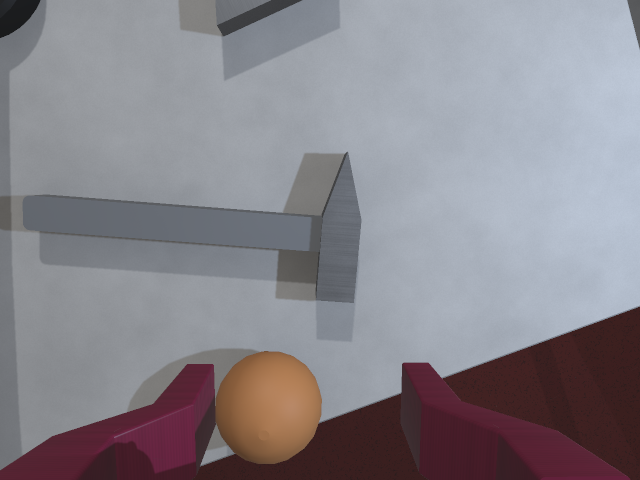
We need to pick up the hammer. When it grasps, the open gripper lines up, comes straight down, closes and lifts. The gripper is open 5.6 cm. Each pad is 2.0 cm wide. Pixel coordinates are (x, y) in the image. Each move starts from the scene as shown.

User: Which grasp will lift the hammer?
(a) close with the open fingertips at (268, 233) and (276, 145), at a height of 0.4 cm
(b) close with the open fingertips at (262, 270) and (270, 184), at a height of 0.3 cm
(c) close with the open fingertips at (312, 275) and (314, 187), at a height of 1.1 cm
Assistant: (b)
